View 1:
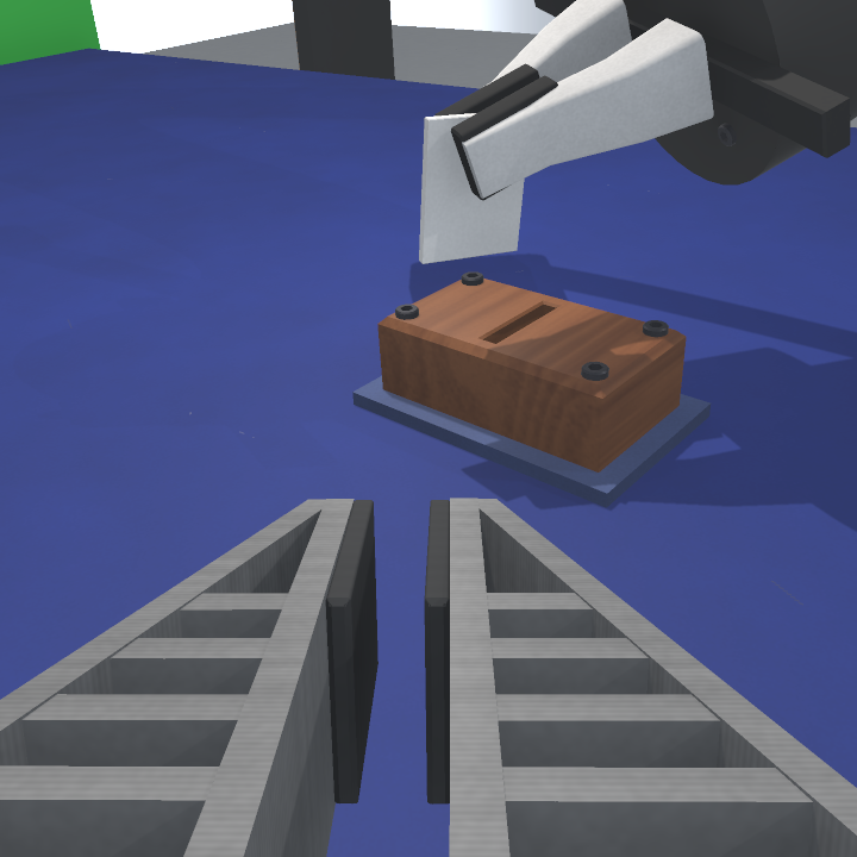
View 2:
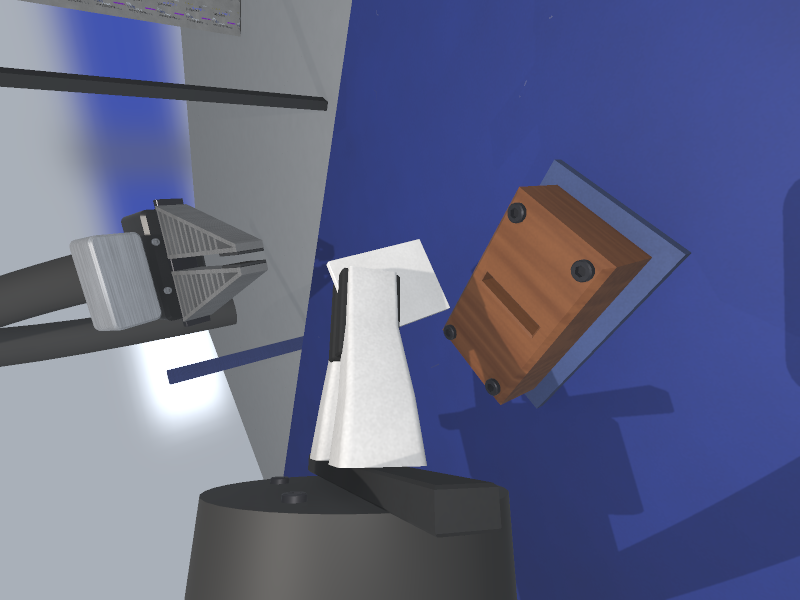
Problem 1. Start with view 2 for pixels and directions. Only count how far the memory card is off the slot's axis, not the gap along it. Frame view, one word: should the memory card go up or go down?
down
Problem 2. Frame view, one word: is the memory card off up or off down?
up
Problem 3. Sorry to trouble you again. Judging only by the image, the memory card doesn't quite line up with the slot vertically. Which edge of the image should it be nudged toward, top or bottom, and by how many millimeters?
Bottom, 14.6 mm
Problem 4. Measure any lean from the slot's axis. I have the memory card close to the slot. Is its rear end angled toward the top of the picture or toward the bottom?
Bottom
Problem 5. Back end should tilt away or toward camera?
toward
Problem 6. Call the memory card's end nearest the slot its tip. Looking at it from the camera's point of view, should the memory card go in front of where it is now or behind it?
front
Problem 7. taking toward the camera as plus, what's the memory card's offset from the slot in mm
-7.3 mm
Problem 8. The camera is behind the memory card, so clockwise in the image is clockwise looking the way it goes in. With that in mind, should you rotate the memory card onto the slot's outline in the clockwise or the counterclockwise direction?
Rotate it in the counterclockwise direction.
